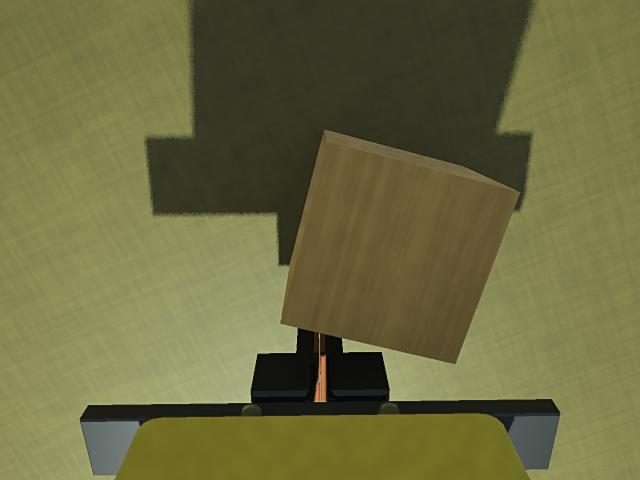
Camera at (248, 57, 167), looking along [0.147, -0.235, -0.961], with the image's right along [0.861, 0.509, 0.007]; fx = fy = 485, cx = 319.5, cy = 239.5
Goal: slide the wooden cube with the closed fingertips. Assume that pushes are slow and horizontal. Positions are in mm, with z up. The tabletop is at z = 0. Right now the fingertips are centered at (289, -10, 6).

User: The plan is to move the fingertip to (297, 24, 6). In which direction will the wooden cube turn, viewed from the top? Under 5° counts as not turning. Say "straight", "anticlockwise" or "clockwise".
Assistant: anticlockwise
